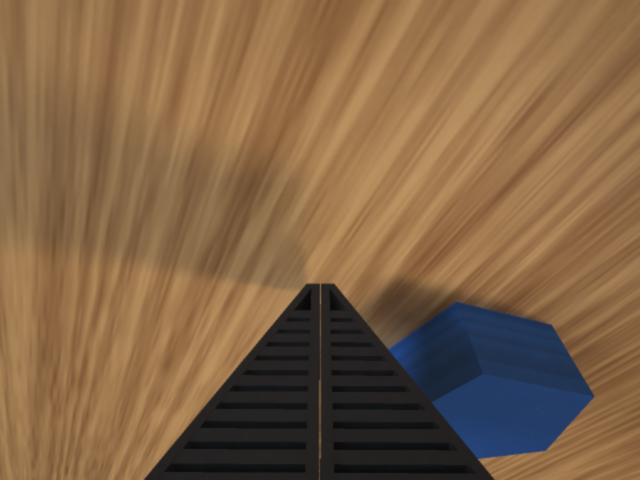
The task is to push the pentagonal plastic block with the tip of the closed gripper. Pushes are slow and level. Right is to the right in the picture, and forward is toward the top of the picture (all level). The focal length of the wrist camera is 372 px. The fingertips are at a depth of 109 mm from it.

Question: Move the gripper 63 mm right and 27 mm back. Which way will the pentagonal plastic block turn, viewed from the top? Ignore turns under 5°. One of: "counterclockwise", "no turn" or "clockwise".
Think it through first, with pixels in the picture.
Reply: The push goes from (320, 303) to (507, 357).
In the picture, it goes mostly right.
The center of mass is at (474, 388). Projected to the push's height, it's at (471, 379).
The push's line passes above the center of mass.
Pushing right, above the center of mass, turns it clockwise.
Answer: clockwise

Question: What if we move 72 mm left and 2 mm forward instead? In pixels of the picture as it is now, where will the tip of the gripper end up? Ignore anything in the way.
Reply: (73, 299)
